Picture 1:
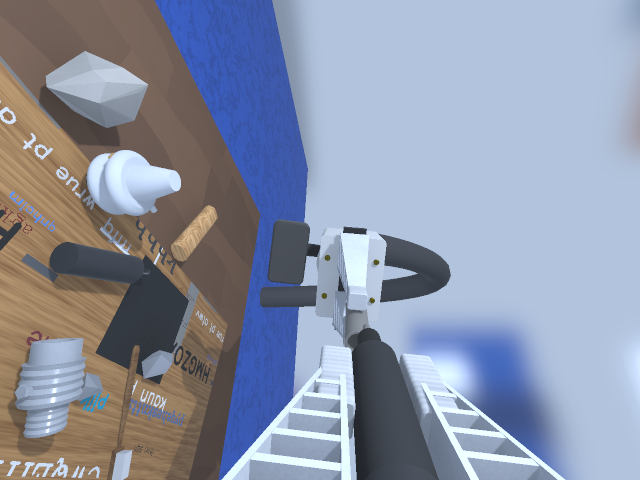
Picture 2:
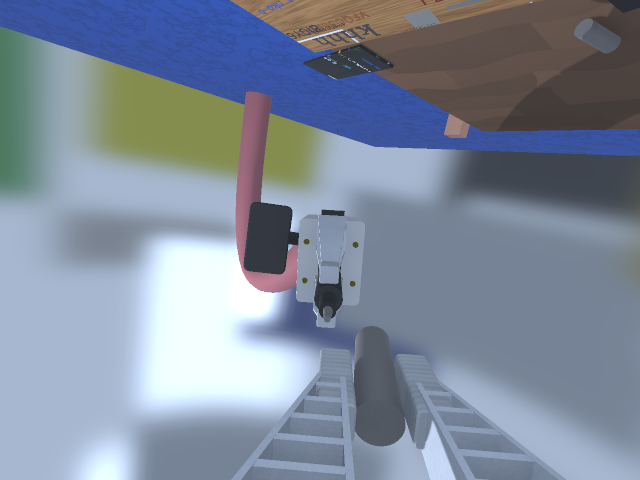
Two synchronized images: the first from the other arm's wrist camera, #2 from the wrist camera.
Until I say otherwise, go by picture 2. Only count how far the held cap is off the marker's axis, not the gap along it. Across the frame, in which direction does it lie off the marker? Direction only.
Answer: right
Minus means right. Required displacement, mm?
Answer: 18 mm
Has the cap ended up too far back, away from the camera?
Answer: Yes
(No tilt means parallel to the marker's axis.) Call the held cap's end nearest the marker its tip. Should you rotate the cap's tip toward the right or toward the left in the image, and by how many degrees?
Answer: Toward the left, 5°
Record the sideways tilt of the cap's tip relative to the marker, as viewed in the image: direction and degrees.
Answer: Right, 5°
